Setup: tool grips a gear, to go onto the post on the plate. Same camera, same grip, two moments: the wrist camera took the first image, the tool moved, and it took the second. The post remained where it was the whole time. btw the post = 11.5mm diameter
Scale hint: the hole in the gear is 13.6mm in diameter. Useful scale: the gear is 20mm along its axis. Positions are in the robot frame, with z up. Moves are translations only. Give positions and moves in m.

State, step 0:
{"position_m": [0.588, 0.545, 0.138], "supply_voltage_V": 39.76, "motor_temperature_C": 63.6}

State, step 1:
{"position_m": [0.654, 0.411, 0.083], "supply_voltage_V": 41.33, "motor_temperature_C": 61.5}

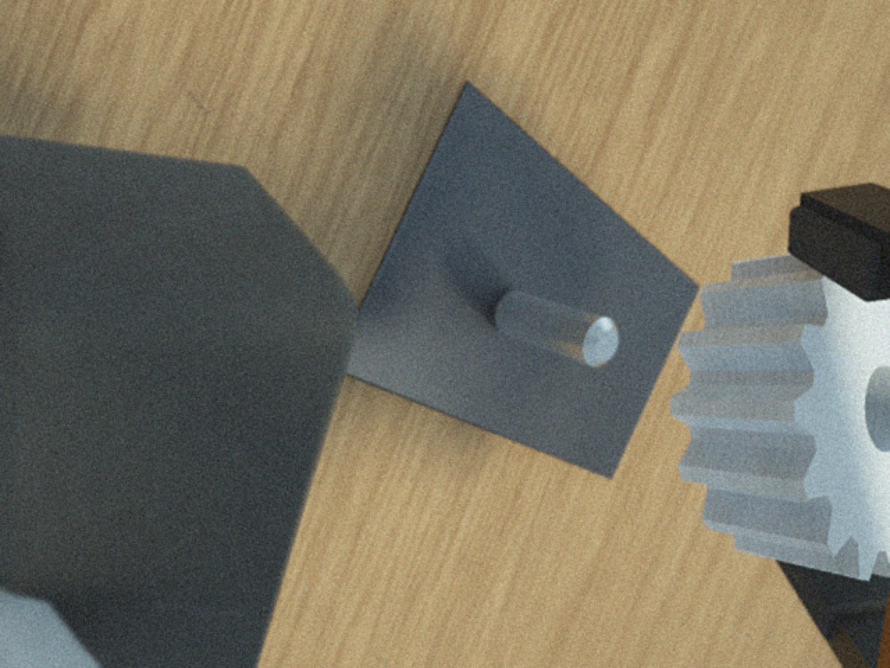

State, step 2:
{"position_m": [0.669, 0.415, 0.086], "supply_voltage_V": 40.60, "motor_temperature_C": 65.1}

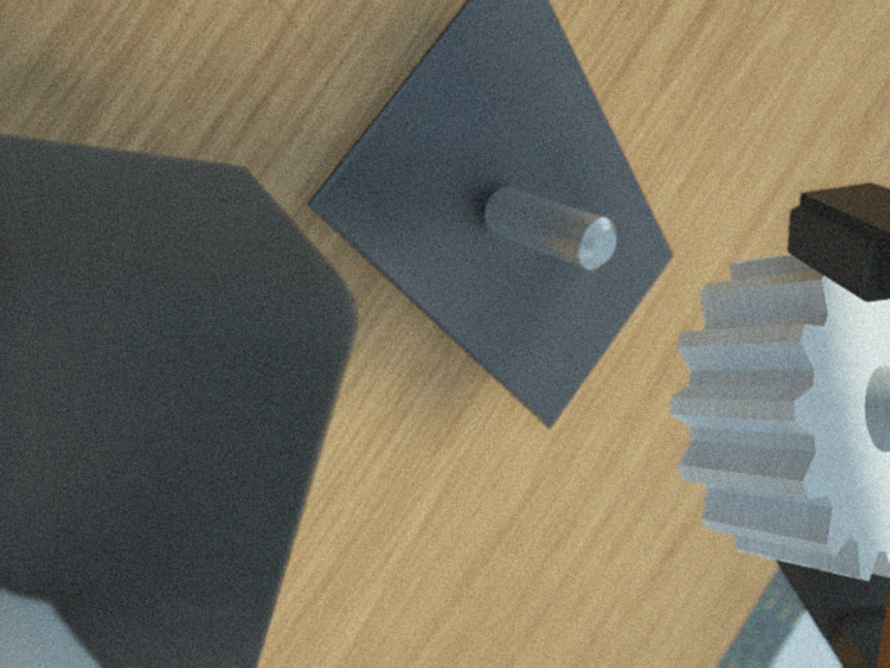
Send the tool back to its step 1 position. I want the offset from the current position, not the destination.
[-0.015, -0.004, -0.003]
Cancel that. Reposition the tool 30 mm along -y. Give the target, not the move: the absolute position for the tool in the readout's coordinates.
[0.669, 0.385, 0.086]
